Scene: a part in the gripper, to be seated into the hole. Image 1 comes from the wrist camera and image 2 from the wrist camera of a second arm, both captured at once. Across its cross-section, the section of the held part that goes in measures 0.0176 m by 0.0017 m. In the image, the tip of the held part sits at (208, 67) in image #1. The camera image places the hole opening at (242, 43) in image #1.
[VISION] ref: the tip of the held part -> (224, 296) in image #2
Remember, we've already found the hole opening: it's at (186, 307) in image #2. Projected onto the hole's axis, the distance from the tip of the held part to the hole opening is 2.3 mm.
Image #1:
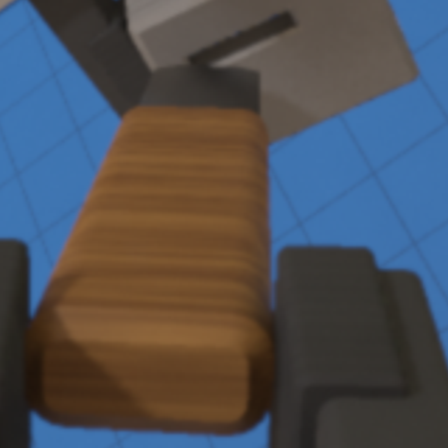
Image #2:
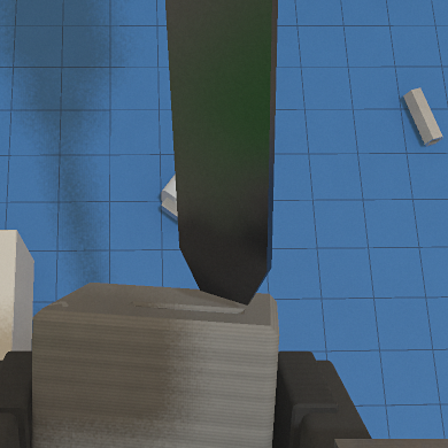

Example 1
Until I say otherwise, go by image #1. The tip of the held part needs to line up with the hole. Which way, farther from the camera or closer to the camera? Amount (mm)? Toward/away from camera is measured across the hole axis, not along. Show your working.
Image #1: tip at (208, 67), hole at (242, 43)
Image #2: tip at (224, 296), hole at (186, 307)
Let g be the gap along the axis, d the offset away from image #1's camera, and s the offset to the right in image #1
s ≈ -6.5 mm
In image #1 it looks 2.6 mm out along the axis: 0.5 g + 0.87 d + 0.02 s = 2.6
In image #2 it looks 2.2 mm out along the axis: 0.98 g + 0.18 d + 0.07 s = 2.2
Solving: g = 2.4 mm, d = 1.8 mm
Final answer: closer, 1.8 mm
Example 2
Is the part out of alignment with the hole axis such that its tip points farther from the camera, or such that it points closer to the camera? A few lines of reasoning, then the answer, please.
If it were straight, the part would be seen about 30° from end-on
It's seen about 9° from end-on
Its back end leans 30 - 9 = 21° closer to the camera, so its tip points farther from the camera
Final answer: farther
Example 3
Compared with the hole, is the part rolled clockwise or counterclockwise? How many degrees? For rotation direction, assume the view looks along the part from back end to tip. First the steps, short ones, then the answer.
Across its tip, its midline runs from (180, 66) to (237, 68)
Matched to the hole, that would run from (183, 79) to (234, 55)
So it's rolled about 28° clockwise
Final answer: clockwise, 28°
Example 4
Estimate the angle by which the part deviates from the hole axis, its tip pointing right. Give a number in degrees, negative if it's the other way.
3
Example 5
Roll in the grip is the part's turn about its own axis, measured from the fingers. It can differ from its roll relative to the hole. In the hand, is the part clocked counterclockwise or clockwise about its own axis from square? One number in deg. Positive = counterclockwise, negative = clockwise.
0
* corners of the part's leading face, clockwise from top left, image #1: (180, 64), (237, 66), (237, 70), (180, 68)
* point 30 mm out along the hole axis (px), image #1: (264, 137)
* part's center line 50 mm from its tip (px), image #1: (197, 124)
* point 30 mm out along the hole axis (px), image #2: (193, 137)
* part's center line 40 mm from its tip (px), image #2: (220, 65)
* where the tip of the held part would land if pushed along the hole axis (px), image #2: (223, 309)
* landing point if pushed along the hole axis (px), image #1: (207, 60)
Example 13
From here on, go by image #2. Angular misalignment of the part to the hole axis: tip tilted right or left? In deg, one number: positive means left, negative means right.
-4
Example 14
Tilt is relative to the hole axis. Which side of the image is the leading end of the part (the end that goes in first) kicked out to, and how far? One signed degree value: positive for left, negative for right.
-4°
